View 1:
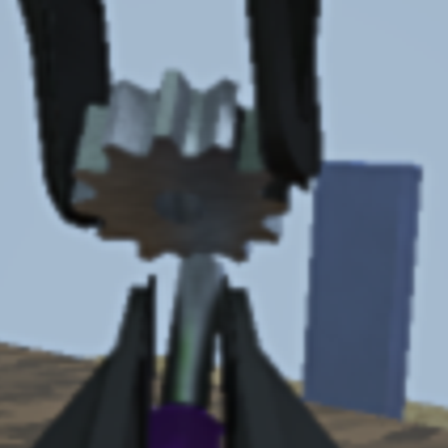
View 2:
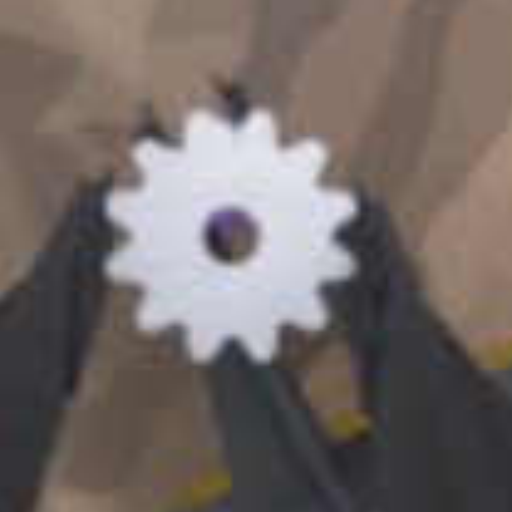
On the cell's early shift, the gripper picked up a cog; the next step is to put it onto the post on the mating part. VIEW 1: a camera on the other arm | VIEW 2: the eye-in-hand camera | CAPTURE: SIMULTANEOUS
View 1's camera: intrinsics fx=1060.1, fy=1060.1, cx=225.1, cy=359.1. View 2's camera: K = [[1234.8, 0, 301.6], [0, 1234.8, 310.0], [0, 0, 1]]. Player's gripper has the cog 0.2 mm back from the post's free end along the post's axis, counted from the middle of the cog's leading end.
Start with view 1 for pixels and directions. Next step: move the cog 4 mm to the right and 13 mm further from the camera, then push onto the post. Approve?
Yes. It's already straight, so go ahead.
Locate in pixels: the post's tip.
[202, 262]
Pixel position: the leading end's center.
[180, 207]
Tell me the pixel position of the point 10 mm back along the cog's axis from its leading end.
[188, 153]
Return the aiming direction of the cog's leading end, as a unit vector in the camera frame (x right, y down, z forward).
[-0.10, 0.88, -0.47]
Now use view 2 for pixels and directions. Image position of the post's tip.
[214, 142]
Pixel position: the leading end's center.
[230, 241]
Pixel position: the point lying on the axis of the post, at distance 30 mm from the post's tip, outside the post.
[212, 101]
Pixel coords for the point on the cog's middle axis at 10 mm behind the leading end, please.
[231, 236]
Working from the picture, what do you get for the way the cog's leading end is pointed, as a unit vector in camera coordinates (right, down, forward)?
[-0.06, 0.01, 1.00]
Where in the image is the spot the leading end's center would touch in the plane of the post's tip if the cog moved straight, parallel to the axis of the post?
[230, 241]
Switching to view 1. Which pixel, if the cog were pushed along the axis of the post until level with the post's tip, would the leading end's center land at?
[179, 209]
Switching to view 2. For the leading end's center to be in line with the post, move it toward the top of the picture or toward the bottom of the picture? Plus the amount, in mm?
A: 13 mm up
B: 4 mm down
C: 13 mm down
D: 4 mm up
A
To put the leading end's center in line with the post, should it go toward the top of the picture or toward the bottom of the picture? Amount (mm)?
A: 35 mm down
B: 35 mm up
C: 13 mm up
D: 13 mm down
C
